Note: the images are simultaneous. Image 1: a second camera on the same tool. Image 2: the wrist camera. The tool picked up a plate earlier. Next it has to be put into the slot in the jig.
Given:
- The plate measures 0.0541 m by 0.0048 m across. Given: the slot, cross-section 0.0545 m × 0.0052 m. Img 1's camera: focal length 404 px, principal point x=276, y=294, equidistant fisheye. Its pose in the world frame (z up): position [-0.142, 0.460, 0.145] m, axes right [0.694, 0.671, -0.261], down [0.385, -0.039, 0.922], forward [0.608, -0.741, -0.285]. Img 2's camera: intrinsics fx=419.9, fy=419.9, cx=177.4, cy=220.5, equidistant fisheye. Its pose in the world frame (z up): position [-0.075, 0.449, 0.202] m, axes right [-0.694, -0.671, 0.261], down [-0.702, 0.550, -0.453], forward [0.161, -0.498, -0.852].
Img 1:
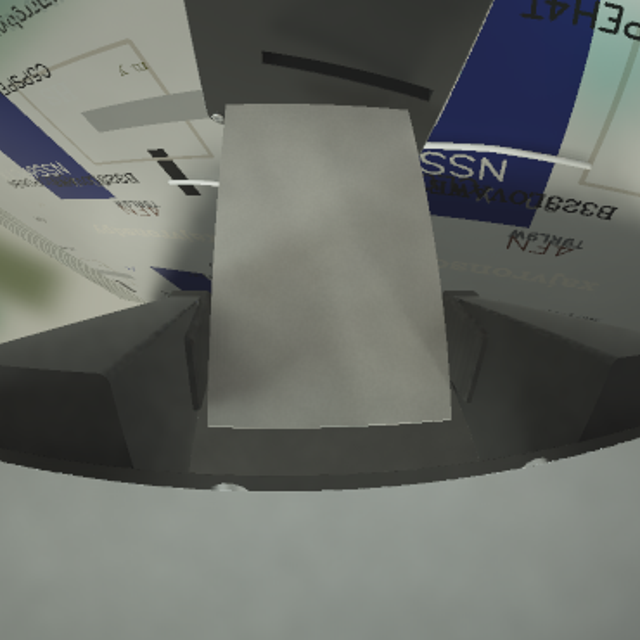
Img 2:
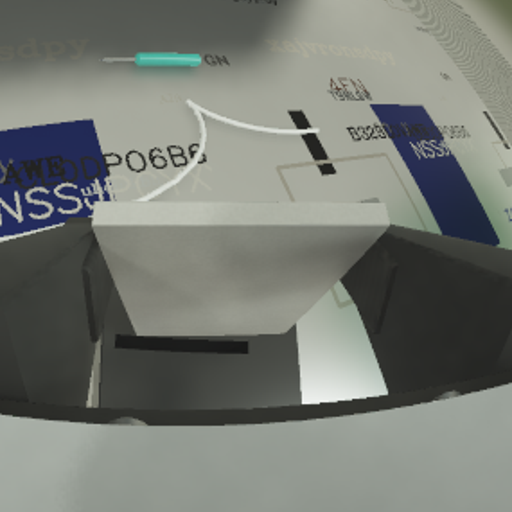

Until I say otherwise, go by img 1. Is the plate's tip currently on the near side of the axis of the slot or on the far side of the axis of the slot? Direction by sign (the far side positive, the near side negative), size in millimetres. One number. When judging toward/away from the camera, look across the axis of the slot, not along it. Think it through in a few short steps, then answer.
Img 1: leading end at x=318, y=109, slot at x=347, y=73
Img 2: leading end at x=211, y=329, slot at x=184, y=345
Let g be the gap along the axis, d the offset away from img 1's camera, and s the offset to the right in img 1
s ≈ -5.4 mm
In img 1 it looks 12.8 mm out along the axis: 0.65 g + 0.76 d + 0.02 s = 12.8
In img 2 it looks 0.7 mm across the axis (down is positive): -0.77 d - 0.64 s = 0.7
Solving: g = 15.7 mm, d = 3.6 mm
Answer: 3.6

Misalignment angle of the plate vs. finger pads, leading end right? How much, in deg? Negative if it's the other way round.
0

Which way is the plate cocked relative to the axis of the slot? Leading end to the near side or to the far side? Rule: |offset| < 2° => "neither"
neither
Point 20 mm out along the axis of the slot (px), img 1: x=335, y=116
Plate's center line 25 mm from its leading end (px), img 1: x=323, y=177
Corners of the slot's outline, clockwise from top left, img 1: x=262, y=51, x=433, y=90, x=428, y=101, x=262, y=63
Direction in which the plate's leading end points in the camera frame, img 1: [0.00, -0.95, 0.30]
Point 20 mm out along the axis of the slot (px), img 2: x=200, y=334
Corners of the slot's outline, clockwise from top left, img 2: x=115, y=334, x=248, y=341, x=248, y=353, x=115, y=347
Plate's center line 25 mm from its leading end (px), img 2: x=217, y=311
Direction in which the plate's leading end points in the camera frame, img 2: [0.00, 0.47, 0.88]
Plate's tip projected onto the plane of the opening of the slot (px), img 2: x=198, y=338
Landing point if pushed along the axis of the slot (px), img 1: x=328, y=76

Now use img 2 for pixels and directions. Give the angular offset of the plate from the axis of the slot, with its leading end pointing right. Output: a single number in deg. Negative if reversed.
15

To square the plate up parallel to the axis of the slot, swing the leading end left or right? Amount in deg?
15° left
